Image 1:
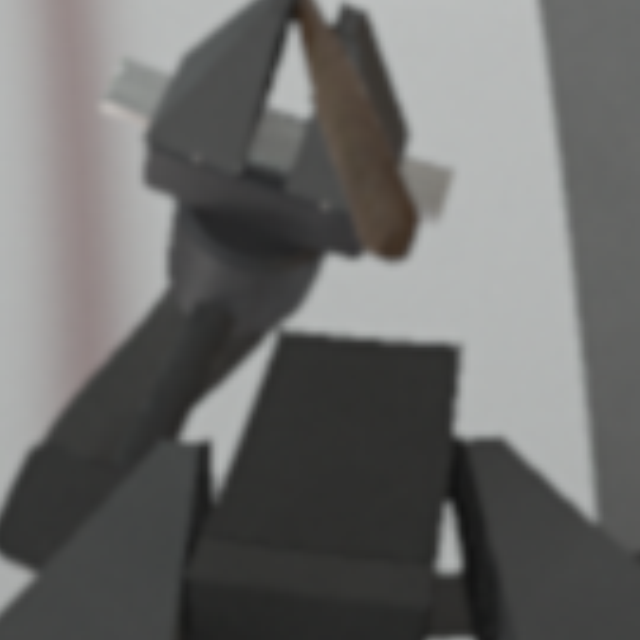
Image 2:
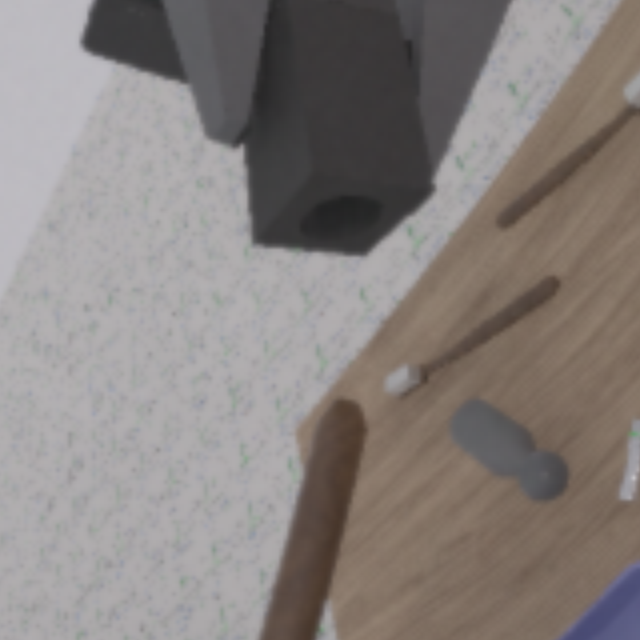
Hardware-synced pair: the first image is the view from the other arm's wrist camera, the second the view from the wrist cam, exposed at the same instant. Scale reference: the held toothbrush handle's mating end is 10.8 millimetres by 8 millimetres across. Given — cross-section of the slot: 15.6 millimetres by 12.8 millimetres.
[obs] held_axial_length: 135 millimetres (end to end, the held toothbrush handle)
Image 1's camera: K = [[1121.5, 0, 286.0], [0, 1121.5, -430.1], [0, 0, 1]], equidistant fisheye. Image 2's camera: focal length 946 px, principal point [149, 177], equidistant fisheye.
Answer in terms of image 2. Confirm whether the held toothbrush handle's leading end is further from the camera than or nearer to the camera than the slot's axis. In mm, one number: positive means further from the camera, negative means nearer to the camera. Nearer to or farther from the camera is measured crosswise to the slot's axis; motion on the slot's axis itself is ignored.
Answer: 5.1
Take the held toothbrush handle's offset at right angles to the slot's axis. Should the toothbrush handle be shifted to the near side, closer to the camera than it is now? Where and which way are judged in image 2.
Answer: Yes
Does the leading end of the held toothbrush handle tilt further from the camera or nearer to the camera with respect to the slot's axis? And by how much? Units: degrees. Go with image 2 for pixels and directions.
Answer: 8.0° further
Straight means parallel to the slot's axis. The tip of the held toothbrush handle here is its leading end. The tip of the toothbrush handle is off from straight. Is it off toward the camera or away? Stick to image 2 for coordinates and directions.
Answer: away
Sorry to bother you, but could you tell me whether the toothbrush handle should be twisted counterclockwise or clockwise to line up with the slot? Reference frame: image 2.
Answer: Clockwise
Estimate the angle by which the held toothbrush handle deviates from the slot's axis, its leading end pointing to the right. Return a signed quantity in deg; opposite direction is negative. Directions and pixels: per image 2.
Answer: 17.2
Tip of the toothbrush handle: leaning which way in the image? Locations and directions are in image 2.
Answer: Right
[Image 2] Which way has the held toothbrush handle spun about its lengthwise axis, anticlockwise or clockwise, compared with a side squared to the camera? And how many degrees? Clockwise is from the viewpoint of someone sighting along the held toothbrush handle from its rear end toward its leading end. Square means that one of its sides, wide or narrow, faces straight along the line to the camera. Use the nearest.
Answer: Unclear from this view: somewhere between 29.0° clockwise and 2.0° clockwise. I'd look again from closer, or from another side.
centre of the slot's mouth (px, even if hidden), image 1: [367, 408]
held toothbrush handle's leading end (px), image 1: [398, 247]
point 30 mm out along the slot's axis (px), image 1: [395, 279]
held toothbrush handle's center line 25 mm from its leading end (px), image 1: [364, 163]
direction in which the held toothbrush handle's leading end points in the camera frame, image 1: [0.13, 0.02, -0.99]
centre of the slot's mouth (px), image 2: [341, 219]
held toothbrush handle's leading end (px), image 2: [346, 407]
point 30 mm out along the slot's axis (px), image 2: [362, 393]
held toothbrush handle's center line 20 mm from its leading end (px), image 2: [317, 526]
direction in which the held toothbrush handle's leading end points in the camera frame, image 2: [0.30, -0.79, 0.54]
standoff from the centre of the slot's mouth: 30.4 mm
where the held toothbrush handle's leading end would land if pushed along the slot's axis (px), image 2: [326, 234]
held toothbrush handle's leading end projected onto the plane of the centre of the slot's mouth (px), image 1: [369, 376]
